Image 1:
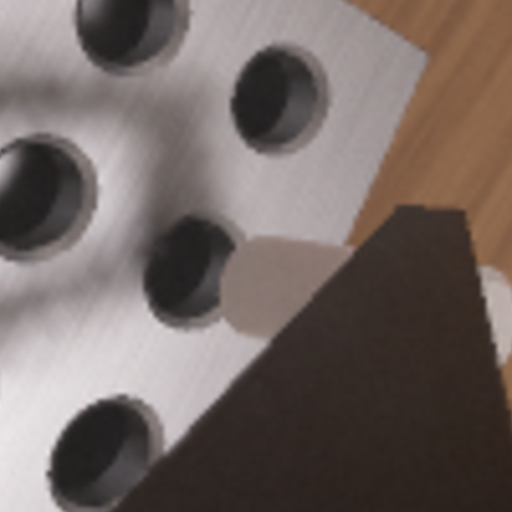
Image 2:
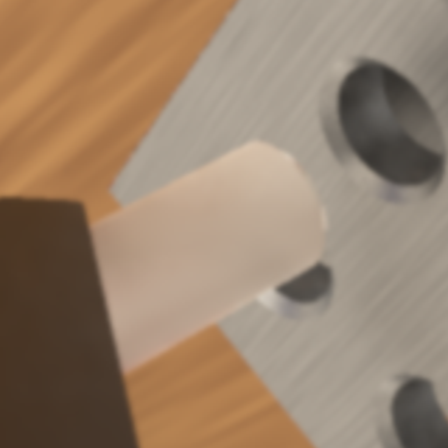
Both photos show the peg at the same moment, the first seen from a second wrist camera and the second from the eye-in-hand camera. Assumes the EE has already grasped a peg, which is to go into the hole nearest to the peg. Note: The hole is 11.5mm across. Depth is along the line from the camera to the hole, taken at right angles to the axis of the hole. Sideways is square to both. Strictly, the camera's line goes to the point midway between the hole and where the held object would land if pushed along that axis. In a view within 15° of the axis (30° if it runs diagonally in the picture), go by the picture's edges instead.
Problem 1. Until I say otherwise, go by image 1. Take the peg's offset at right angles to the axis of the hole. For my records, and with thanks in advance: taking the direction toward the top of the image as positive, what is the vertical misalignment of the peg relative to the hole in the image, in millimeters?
+0.8 mm

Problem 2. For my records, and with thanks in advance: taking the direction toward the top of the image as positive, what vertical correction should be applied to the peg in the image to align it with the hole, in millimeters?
-0.8 mm

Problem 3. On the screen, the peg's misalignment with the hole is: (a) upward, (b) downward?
(a) upward

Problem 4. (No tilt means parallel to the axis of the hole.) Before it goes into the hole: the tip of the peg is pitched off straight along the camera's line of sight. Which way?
Toward the lens

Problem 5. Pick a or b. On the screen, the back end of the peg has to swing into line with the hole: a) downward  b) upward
a

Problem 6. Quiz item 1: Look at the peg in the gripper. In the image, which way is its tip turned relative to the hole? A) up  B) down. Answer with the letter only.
B
